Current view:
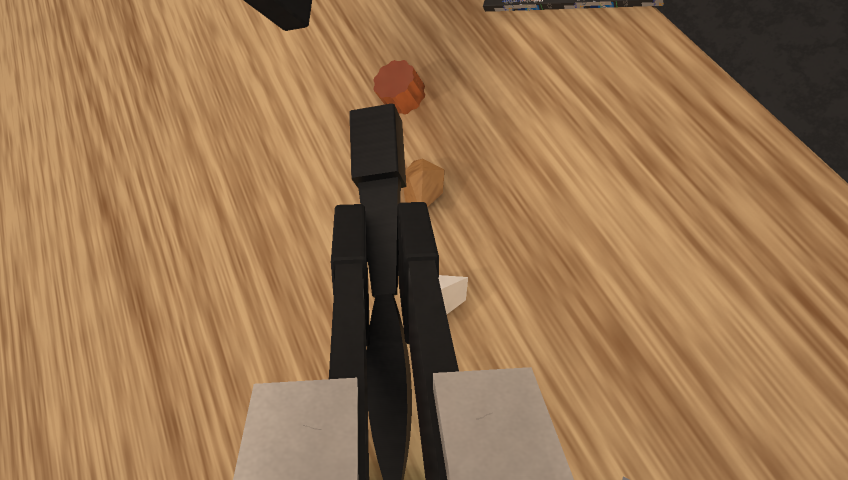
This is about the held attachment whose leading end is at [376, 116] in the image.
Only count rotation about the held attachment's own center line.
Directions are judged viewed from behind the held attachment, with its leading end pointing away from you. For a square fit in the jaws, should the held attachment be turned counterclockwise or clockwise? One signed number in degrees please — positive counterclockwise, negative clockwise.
-15.1

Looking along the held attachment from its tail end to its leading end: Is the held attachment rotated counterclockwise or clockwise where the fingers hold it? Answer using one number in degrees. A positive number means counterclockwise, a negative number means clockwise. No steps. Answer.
15.1

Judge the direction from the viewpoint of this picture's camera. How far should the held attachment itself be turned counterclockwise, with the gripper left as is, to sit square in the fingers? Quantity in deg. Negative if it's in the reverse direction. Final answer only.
-15.1
